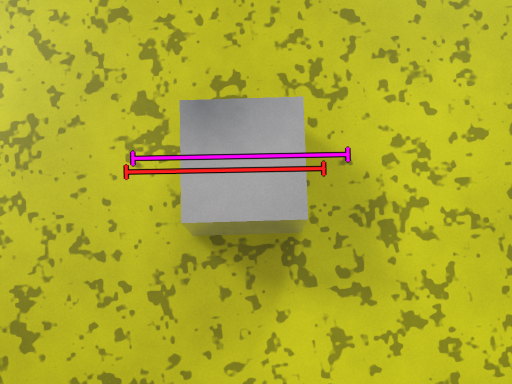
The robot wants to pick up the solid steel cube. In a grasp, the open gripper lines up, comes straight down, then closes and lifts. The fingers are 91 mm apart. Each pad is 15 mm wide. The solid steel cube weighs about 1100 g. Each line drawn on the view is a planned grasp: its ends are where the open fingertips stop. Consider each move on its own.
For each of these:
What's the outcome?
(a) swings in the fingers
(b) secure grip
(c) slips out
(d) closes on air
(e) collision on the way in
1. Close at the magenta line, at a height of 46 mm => b
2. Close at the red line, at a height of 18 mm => b
